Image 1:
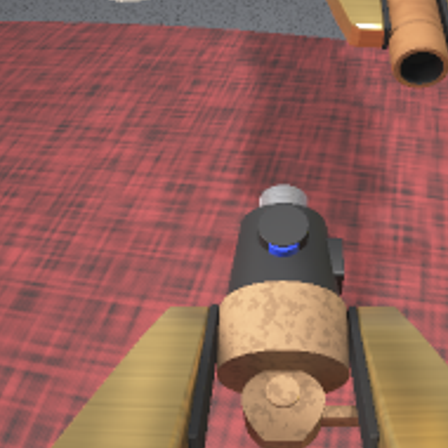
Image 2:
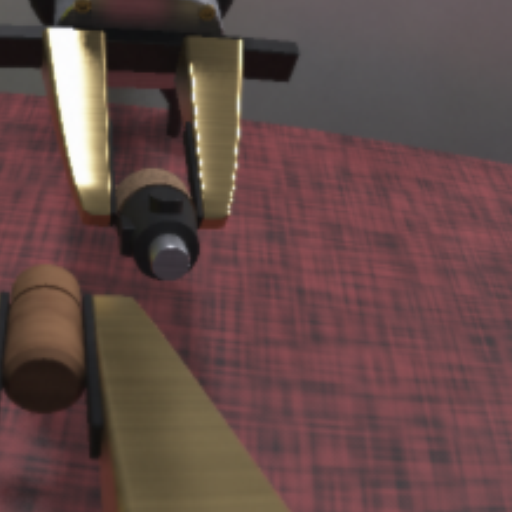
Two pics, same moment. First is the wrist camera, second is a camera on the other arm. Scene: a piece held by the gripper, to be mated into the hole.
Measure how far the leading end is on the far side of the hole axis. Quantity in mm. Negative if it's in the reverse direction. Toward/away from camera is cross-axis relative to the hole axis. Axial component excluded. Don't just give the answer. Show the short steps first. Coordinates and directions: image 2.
Image 2: leading end at [171, 264], hole at [45, 293]
Image 1: leading end at [283, 199], hole at [421, 68]
Let g be the gap along the axis, d the offset away from image 2's camera, and s the offset to the right in image 2
s ≈ 22.6 mm
In image 2 it looks 6.3 mm out along the axis: 0.49 g - 0.85 d + 0.19 s = 6.3
In image 1 it looks 16.9 mm out along the axis: 0.68 g + 0.64 d - 0.36 s = 16.9
Solving: g = 25.3 mm, d = 12.2 mm
So: 12.2
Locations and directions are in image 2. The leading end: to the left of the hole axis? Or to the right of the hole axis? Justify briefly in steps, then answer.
Leading end at [171, 264], hole at [45, 293]
Gap along the axis ≈ 25.2 mm
Pushed straight in, it lands at [194, 333]
Its miss has a component of 140.2 px to the right
Scale that way ≈ 6.21 px/mm
Offset = 140.2 / 6.21 = 22.6 mm
So: Right
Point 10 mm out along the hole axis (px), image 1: [428, 106]
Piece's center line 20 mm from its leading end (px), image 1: [283, 307]
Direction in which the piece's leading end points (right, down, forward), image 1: [-0.04, -0.85, 0.52]
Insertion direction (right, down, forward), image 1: [-0.04, -0.85, 0.52]
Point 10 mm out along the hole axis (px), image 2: [46, 264]
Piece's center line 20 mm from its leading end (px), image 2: [157, 223]
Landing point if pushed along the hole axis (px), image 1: [285, 91]
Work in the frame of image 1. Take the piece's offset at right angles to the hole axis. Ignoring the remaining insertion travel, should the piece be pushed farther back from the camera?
No.
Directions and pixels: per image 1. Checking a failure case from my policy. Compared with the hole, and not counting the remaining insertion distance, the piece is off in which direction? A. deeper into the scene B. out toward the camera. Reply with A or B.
A
